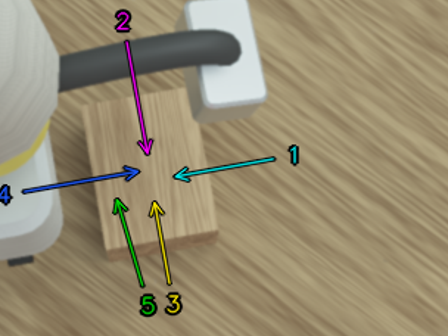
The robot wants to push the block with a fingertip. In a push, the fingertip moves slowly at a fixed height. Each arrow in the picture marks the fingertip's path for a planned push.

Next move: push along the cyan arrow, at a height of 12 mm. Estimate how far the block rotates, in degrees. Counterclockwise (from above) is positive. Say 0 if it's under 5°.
0

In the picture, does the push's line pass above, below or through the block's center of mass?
Through it

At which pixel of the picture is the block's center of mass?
(149, 176)

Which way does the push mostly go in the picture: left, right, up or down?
left
